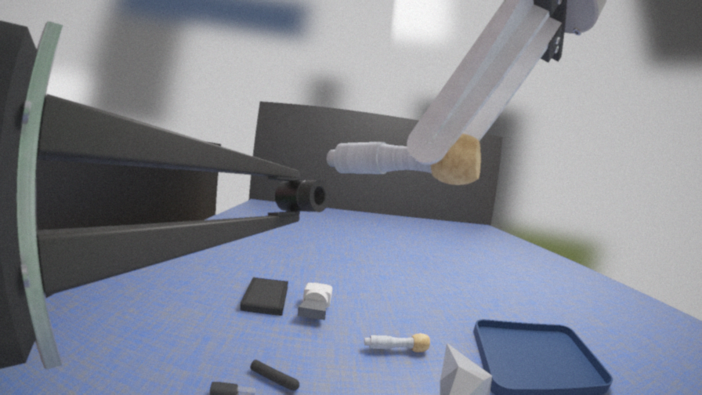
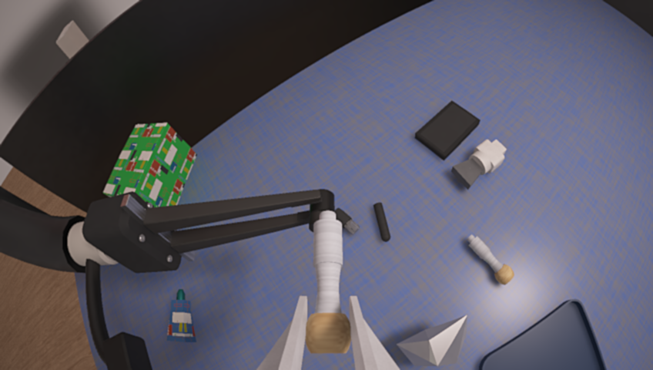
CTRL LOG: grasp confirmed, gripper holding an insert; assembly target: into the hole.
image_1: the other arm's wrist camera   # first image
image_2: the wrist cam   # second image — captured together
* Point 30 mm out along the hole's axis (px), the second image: [321, 276]
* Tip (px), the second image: [327, 214]

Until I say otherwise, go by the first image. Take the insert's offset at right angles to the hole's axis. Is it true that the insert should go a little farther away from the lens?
No

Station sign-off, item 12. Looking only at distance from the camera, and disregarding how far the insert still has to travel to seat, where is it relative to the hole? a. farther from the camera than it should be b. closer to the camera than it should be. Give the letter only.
a
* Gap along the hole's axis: 2 mm
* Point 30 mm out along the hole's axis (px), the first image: [375, 195]
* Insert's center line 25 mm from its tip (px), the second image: [327, 259]

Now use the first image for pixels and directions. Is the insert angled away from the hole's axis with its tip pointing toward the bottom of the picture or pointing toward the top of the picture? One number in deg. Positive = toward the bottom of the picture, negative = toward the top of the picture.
-3

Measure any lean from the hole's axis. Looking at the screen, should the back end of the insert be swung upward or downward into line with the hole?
upward
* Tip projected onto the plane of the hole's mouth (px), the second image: [327, 210]
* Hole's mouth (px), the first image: [319, 196]
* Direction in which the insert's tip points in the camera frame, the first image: [-0.86, -0.06, 0.51]
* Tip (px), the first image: [331, 158]
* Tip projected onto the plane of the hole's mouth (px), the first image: [327, 158]
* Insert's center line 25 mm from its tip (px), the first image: [376, 158]
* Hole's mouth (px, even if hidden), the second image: [321, 228]

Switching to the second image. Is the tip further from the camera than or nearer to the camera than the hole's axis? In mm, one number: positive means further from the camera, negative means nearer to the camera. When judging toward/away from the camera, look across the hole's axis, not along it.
-20

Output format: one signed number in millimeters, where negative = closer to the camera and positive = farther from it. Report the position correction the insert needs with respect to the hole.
20
